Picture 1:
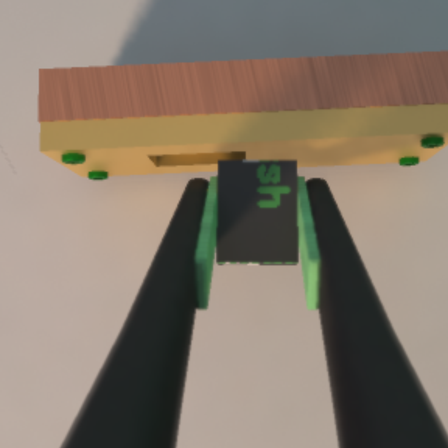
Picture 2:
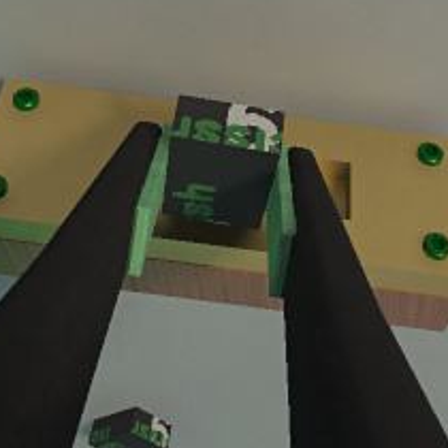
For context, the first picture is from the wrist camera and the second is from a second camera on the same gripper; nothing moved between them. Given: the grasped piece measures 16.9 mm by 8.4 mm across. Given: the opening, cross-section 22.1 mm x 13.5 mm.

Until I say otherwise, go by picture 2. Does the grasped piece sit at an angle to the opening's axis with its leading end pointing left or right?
Left
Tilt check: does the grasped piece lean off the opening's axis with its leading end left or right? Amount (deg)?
3° left
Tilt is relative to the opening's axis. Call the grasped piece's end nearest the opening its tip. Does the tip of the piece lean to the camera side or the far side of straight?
It leans to the far side, by 2°.
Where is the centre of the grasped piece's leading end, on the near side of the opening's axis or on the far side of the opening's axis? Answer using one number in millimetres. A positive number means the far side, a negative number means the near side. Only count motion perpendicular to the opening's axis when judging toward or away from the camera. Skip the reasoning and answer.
-10.0
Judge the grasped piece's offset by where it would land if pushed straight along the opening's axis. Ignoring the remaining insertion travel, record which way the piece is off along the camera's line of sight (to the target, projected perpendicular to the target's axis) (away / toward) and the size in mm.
Toward, 10.0 mm
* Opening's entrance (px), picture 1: [198, 159]
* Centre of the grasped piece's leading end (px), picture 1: [257, 164]
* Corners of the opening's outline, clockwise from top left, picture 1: [146, 155], [245, 151], [246, 162], [156, 166]
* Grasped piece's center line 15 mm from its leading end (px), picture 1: [257, 233]
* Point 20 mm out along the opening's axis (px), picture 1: [201, 245]
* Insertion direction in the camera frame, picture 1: [-0.05, -0.98, 0.19]
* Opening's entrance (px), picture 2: [291, 182]
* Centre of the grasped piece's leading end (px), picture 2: [213, 201]
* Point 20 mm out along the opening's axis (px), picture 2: [307, 109]
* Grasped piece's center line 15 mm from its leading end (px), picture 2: [224, 149]
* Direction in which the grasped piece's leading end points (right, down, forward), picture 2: [-0.15, 0.65, 0.75]
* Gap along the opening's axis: 3.6 mm
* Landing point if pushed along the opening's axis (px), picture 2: [212, 214]
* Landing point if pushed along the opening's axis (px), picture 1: [256, 148]
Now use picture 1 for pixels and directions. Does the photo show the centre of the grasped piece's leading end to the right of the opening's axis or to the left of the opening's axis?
Right
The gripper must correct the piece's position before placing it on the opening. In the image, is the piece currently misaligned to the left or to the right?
To the right
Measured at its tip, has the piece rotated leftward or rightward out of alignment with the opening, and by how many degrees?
Rightward, 3°
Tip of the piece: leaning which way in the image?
Right
